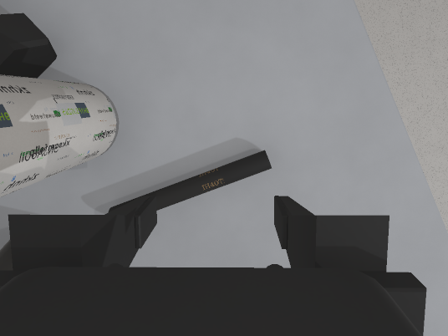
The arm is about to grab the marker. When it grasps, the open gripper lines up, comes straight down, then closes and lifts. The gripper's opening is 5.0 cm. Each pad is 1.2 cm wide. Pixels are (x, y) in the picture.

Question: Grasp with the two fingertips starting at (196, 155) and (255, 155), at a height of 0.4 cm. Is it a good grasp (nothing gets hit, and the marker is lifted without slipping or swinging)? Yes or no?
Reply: No
